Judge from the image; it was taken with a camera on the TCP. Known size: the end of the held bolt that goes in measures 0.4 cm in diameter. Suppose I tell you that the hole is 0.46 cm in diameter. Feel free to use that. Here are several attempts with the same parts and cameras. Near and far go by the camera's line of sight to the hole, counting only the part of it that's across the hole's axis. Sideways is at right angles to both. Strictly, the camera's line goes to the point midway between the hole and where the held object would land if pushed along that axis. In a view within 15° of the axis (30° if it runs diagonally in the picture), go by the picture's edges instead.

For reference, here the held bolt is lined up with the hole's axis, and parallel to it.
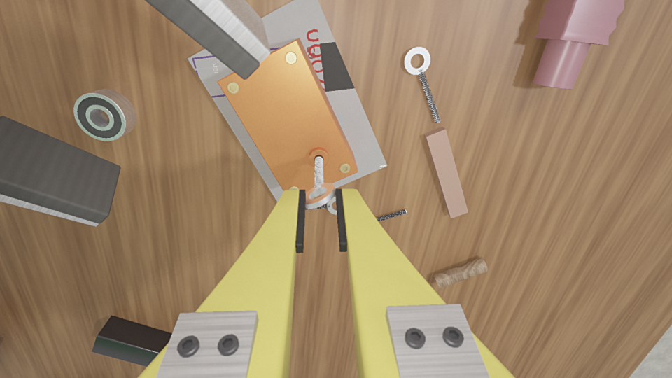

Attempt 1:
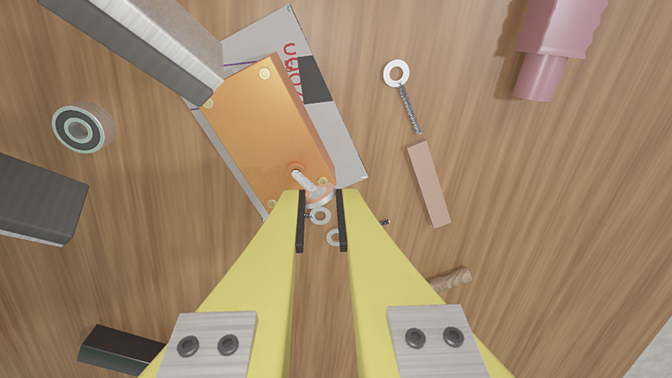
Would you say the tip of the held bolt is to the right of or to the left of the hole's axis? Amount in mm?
Left, 0.2 mm

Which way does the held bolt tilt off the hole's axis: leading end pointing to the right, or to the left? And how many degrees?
Left, 16°

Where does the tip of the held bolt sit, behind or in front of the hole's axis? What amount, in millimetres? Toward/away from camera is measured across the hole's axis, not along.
0.0 mm

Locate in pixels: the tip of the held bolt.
(295, 173)

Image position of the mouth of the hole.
(295, 173)

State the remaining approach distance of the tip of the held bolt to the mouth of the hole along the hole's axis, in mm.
0.8 mm

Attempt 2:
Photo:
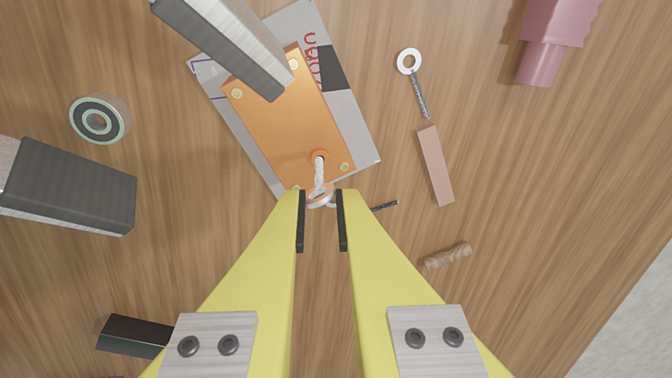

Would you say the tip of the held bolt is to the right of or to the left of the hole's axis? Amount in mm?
Left, 0.7 mm

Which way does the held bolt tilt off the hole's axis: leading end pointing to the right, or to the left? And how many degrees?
Right, 4°

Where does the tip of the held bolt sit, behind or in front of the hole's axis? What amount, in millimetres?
In front, 3.6 mm

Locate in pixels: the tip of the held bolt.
(318, 160)

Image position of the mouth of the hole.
(320, 159)

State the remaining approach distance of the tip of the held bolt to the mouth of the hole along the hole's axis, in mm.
8.3 mm

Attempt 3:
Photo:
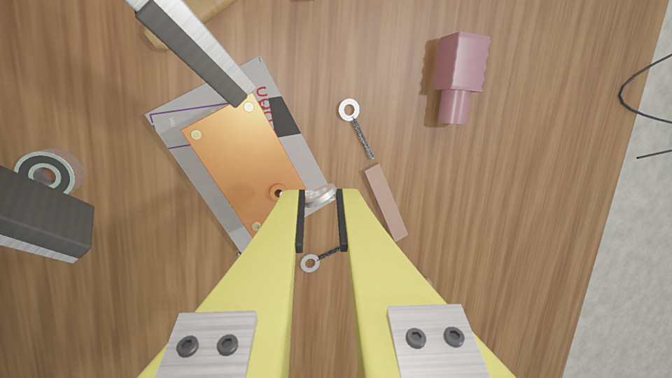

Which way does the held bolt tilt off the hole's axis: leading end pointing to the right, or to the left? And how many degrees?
Left, 19°

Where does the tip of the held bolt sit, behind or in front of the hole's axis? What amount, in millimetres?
In front, 4.1 mm

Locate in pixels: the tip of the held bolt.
(283, 195)

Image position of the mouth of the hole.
(278, 193)

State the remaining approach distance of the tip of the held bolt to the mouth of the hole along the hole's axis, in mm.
20.3 mm

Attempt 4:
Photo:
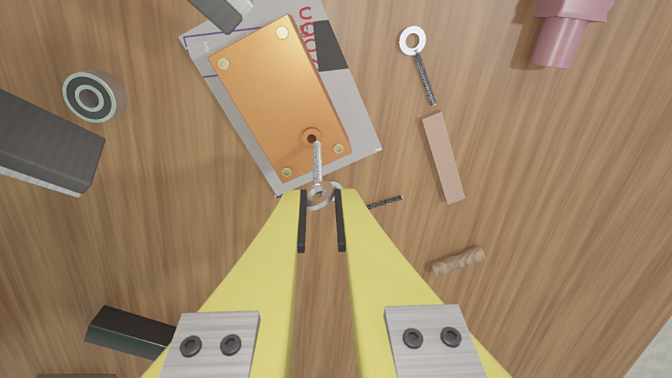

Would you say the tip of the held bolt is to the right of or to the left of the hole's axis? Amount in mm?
Right, 2.6 mm

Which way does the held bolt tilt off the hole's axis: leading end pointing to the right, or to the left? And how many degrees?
Left, 1°

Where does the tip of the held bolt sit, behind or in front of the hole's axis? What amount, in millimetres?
Behind, 1.6 mm

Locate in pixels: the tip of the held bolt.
(316, 144)

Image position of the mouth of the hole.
(311, 138)

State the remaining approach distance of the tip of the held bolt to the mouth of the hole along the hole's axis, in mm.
3.3 mm

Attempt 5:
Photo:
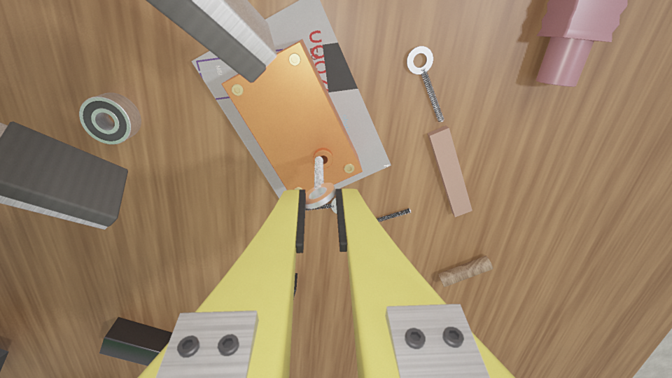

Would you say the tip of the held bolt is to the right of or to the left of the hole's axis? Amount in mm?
Left, 2.1 mm

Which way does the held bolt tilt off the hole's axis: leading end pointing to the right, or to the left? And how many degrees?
0°

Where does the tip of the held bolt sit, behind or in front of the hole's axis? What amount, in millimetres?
In front, 0.6 mm

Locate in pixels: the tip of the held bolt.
(318, 159)

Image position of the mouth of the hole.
(323, 159)

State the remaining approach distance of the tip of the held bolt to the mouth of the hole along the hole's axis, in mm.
1.4 mm

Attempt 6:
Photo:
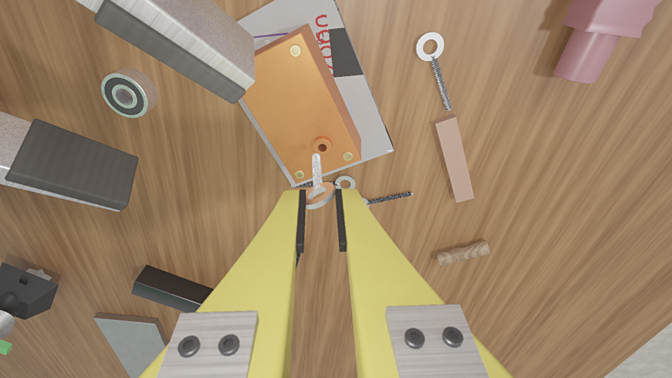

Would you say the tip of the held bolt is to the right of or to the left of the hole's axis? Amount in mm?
Left, 2.2 mm

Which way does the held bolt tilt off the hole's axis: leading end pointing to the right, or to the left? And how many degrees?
Left, 7°

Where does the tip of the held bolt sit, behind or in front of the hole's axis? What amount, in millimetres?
In front, 0.1 mm

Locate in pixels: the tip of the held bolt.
(316, 156)

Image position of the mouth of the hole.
(322, 147)

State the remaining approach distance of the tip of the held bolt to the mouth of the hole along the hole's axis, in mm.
10.5 mm

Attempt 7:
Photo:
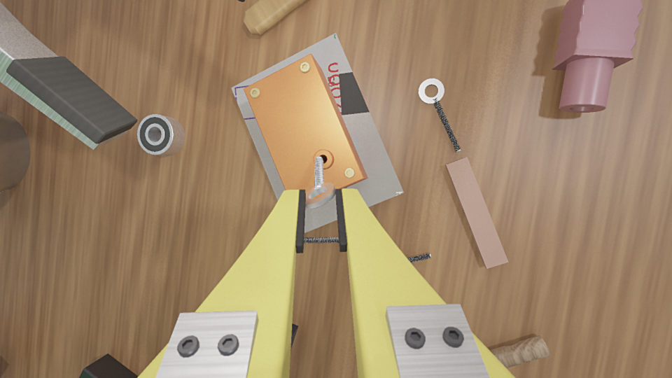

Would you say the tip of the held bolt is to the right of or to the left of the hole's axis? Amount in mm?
Left, 1.5 mm

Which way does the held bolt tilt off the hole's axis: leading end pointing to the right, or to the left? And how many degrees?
Left, 12°

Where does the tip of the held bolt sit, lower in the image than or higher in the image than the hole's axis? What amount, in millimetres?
Lower, 0.5 mm

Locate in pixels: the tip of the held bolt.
(318, 160)

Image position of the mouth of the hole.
(322, 159)

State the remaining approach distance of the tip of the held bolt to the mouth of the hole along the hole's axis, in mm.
Can't tell exactly when looking along the axis: roughly 0 to 6 mm. A side view would help.
